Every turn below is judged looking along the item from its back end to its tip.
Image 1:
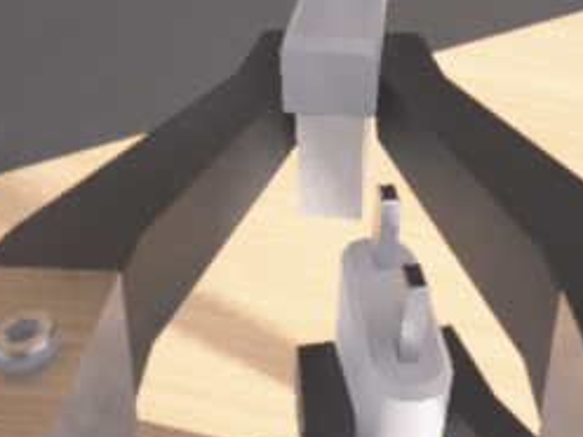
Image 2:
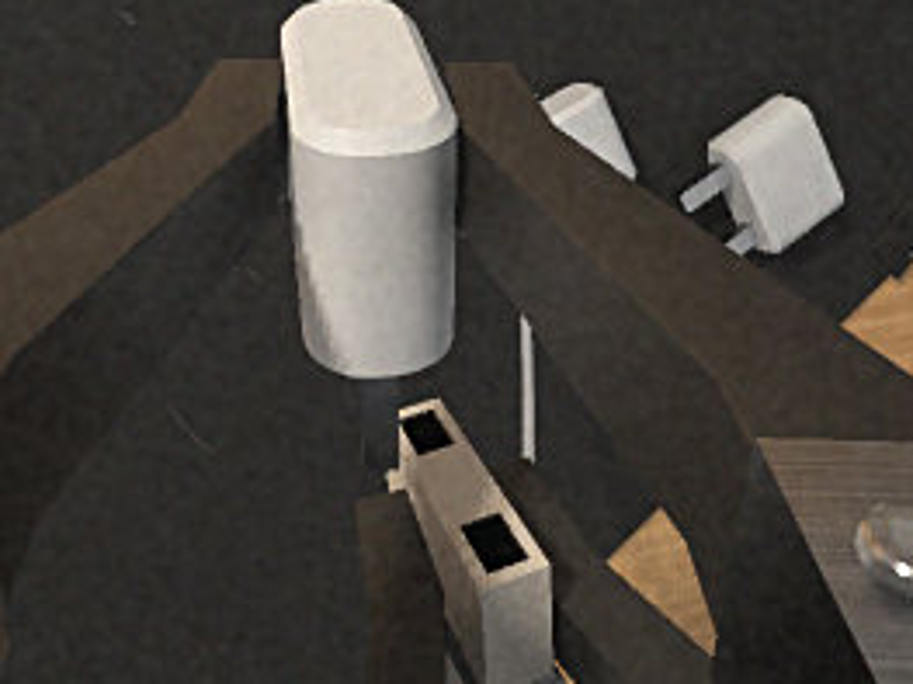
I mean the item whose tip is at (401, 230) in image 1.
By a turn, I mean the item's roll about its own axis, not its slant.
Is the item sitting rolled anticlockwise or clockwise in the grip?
anticlockwise
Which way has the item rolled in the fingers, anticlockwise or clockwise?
anticlockwise
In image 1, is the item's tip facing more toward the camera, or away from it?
toward
